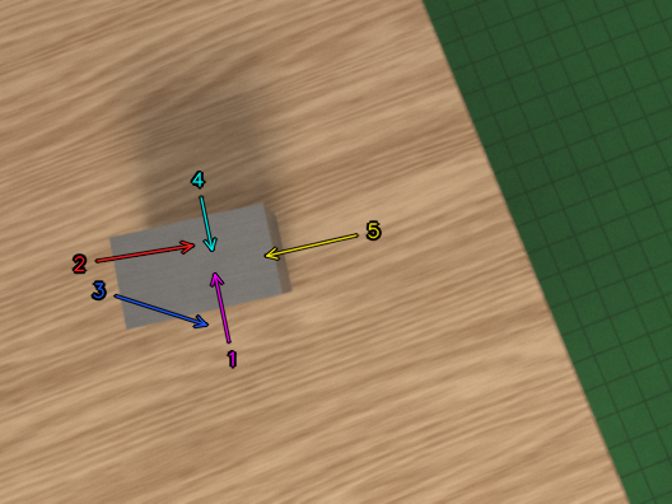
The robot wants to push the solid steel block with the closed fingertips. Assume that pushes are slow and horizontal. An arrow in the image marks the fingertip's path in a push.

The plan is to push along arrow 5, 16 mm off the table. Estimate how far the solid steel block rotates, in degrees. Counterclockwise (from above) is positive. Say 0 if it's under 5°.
0
